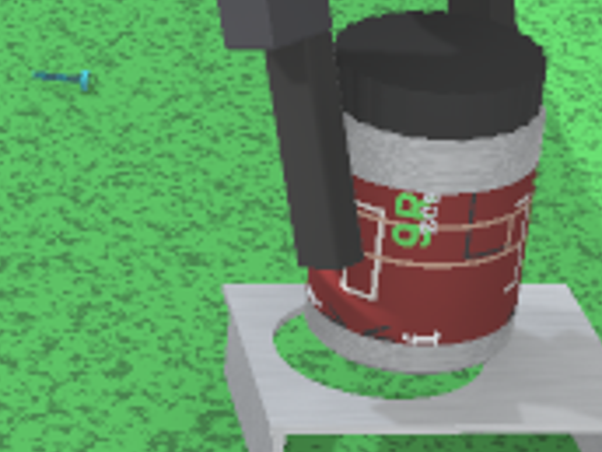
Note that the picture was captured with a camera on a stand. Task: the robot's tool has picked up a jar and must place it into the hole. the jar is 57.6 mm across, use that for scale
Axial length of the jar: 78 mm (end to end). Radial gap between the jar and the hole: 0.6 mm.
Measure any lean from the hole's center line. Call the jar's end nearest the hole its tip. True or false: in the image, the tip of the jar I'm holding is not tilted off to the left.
True
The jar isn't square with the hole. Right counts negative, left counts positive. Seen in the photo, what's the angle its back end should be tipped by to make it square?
-2°
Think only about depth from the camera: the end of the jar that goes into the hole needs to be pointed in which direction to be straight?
Toward the camera
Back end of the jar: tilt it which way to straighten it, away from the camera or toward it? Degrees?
Away from the camera, 2°
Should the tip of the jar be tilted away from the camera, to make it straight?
No
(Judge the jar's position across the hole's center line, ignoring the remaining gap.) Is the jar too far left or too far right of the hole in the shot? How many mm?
Right, 7.1 mm
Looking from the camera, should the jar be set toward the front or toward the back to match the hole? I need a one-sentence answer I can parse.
It should be set toward the front.
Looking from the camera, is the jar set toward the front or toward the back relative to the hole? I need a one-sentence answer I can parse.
It is set toward the back.
